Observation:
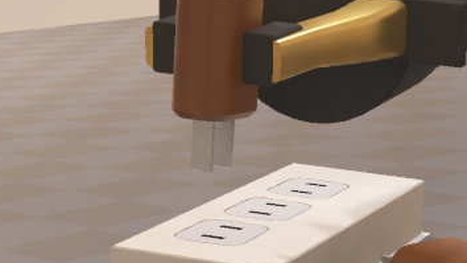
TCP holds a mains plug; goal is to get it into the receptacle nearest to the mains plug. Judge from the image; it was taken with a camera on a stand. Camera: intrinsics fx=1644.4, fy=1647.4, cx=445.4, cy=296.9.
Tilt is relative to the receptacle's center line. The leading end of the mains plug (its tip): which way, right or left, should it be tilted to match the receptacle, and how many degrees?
Right, 2°

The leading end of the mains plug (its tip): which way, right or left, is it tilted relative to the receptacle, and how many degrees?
Left, 2°

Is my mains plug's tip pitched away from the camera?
No.

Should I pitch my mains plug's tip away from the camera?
Yes.

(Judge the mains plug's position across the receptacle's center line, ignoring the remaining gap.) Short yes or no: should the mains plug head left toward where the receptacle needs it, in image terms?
No

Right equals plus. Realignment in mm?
4 mm

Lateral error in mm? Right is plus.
-4 mm

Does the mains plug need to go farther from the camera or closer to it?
Farther from the camera, by 2 mm.

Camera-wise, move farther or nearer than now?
Farther

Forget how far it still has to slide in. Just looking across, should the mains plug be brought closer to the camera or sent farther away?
farther away
